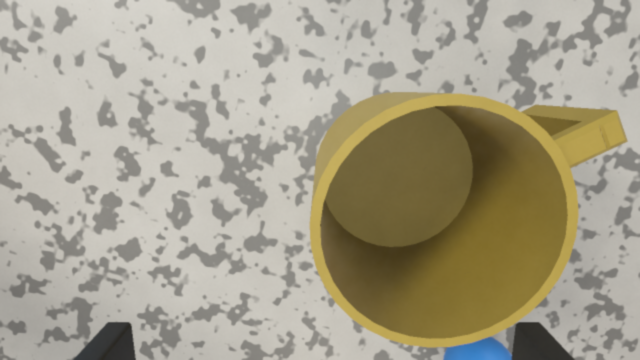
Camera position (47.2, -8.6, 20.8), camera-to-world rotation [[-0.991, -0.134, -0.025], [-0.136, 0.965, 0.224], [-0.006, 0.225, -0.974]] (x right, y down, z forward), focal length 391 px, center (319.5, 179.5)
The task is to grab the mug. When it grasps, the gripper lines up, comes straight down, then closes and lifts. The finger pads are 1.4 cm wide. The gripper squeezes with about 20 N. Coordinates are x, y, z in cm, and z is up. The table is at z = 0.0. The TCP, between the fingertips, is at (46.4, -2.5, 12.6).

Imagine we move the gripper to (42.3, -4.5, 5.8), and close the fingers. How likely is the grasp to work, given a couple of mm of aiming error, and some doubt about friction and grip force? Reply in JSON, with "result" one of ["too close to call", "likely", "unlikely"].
{"result": "too close to call"}

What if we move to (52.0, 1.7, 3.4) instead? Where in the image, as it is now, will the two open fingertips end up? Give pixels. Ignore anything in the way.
(104, 290) and (288, 290)

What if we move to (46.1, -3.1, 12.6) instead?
(147, 331) and (527, 331)

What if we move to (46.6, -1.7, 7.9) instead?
(189, 286) and (437, 286)

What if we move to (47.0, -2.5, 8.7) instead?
(171, 274) and (438, 274)
